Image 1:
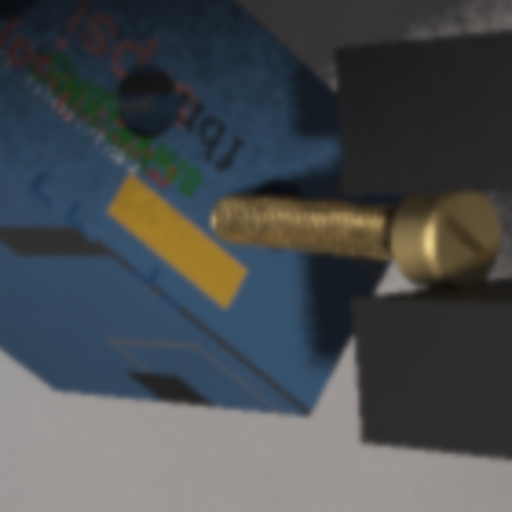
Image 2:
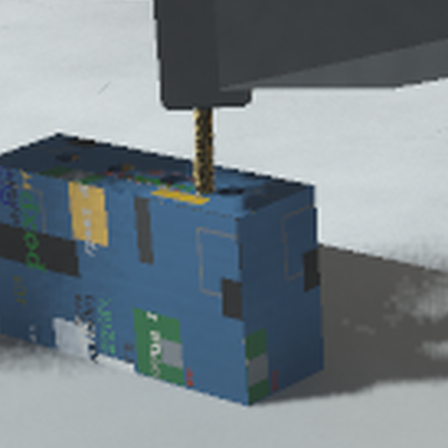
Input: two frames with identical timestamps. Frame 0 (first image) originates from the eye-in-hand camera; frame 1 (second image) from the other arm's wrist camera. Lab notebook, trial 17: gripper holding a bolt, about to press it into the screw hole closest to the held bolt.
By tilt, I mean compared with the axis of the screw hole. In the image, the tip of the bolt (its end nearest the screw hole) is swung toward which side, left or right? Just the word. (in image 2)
left
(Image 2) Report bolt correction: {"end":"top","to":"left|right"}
{"end":"top","to":"left"}
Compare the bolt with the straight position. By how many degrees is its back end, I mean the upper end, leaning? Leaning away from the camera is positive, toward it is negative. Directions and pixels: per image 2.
-4°
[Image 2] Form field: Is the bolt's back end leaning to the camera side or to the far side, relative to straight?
The back end leans 4° to the camera side.
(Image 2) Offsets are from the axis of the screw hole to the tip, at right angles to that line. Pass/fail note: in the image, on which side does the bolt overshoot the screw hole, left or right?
Left
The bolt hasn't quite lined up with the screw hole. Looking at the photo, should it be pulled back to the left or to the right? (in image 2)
It should be pulled back to the right.
